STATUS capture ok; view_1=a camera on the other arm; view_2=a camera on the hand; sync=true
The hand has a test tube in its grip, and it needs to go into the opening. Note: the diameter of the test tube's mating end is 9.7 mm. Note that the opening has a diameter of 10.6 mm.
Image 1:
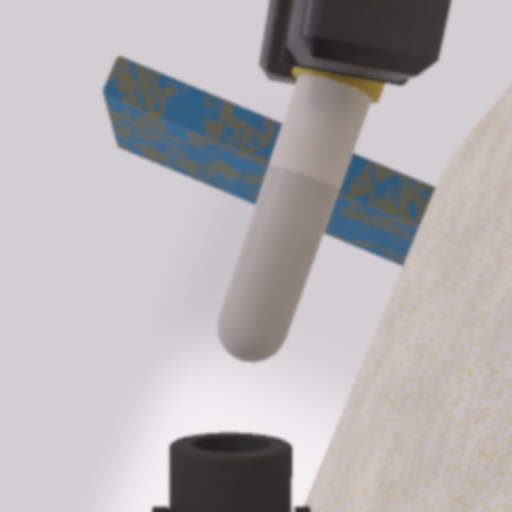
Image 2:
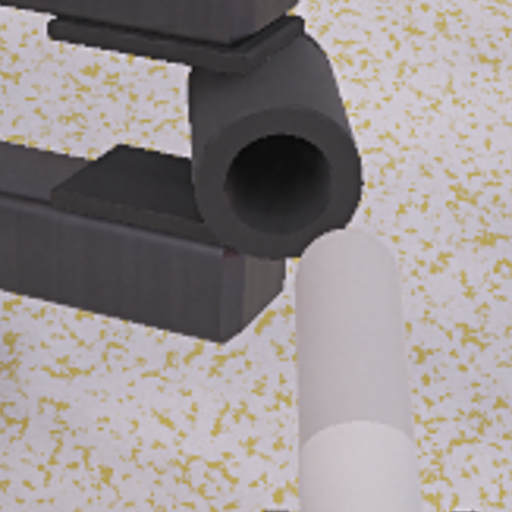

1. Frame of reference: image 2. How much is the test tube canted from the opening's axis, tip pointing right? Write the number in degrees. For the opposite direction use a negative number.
7
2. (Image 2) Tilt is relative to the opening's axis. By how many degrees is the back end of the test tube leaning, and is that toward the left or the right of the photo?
7°, toward the left.
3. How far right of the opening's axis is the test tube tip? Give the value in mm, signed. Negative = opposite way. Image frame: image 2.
4.8
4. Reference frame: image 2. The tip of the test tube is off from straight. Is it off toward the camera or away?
toward
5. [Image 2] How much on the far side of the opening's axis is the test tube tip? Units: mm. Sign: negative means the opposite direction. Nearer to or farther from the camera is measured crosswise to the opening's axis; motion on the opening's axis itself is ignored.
2.9
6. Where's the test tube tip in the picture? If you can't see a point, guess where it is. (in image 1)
(241, 359)
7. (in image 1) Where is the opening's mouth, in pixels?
(230, 443)
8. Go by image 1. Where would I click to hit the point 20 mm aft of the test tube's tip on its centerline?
(290, 216)
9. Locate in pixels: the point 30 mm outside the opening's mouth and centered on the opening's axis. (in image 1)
(232, 211)
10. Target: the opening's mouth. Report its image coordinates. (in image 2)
(279, 185)
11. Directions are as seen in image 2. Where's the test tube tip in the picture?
(345, 246)
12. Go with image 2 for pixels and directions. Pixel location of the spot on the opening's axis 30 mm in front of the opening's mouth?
(307, 331)
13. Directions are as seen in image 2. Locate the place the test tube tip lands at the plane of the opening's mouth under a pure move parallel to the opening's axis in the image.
(333, 200)
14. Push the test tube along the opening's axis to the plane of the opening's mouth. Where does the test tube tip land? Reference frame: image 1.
(240, 435)
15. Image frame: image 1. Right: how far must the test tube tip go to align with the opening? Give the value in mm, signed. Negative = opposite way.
-1.3
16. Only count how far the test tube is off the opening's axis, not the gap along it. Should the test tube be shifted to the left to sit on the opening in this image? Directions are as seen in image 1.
Yes
